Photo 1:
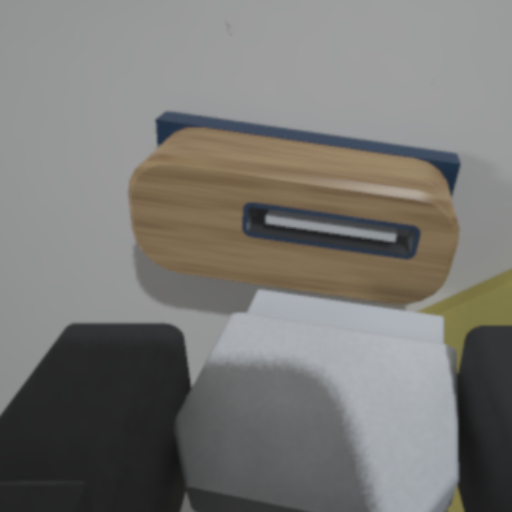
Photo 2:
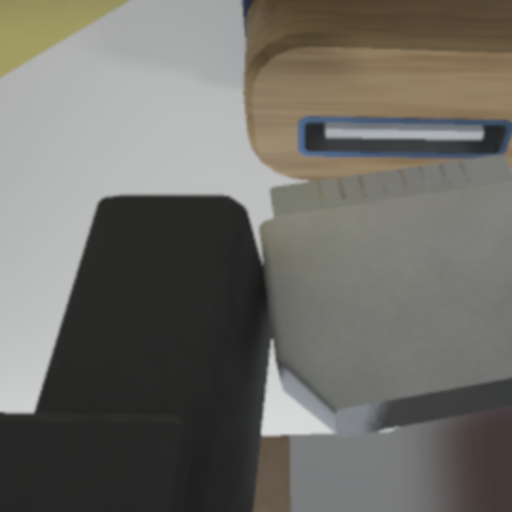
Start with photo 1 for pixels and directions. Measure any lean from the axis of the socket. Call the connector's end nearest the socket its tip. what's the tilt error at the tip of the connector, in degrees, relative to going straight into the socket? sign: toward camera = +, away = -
+5°
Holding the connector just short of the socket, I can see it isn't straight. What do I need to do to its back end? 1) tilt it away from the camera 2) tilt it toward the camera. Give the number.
2
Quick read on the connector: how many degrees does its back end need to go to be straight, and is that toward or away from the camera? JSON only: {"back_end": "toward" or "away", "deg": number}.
{"back_end": "toward", "deg": 5}
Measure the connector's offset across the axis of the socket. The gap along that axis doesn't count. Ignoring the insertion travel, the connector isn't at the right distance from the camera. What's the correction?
Bring it closer to the camera.
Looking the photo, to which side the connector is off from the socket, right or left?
Right
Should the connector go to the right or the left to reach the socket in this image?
The left
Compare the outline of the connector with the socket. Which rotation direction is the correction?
Clockwise
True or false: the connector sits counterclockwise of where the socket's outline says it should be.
True.
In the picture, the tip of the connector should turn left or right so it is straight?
left
